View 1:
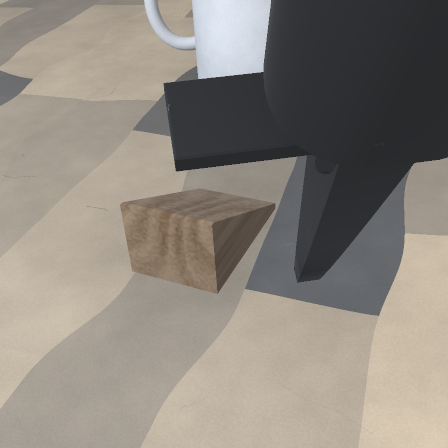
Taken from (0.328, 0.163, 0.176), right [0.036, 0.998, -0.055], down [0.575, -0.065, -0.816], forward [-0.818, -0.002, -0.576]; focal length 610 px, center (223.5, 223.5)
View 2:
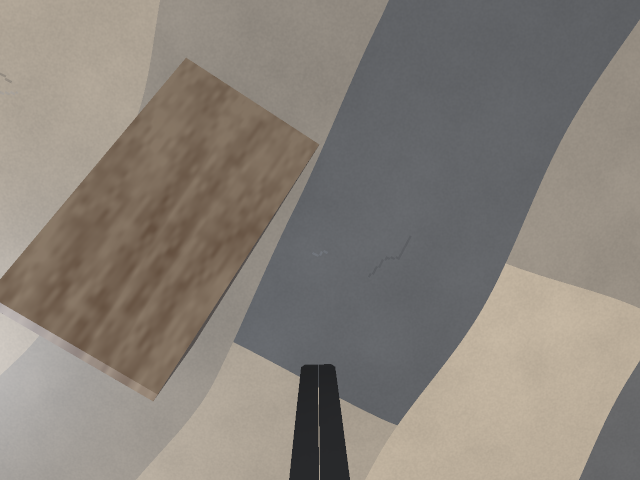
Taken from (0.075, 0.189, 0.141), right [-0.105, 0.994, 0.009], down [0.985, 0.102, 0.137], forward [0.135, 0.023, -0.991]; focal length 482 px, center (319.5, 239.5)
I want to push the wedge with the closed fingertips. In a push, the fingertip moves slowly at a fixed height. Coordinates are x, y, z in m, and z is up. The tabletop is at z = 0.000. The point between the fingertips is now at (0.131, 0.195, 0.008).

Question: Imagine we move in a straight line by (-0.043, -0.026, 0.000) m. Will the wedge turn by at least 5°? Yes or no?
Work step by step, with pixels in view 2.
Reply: The push goes from (318, 369) to (240, 212).
In view 2, it goes mostly up.
The center of mass is at (160, 243). Projected to the push's height, it's at (165, 240).
The push's line passes right of the center of mass.
Pushing up, right of the center of mass, turns it counterclockwise.
Answer: Yes

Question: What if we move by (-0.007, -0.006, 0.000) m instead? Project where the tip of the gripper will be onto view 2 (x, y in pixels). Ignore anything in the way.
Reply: (300, 344)

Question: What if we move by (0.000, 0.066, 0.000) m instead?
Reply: (544, 391)

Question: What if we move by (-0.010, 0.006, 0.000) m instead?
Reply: (342, 337)
